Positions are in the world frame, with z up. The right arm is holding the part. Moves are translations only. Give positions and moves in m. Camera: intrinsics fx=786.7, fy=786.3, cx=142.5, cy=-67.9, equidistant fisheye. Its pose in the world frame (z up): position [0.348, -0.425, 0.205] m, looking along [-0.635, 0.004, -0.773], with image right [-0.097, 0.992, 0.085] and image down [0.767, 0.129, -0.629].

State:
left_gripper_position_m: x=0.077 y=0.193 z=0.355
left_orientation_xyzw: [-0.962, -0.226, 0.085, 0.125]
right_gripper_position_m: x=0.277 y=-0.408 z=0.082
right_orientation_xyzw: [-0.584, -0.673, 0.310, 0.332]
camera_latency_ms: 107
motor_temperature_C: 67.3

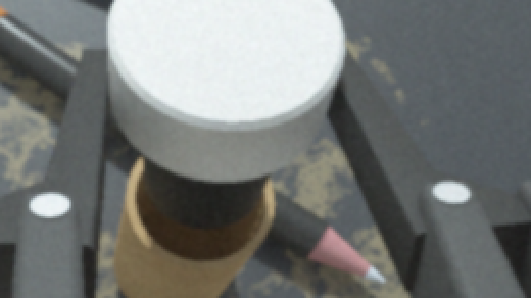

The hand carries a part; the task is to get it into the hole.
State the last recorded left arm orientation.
[-0.962, -0.226, 0.085, 0.125]
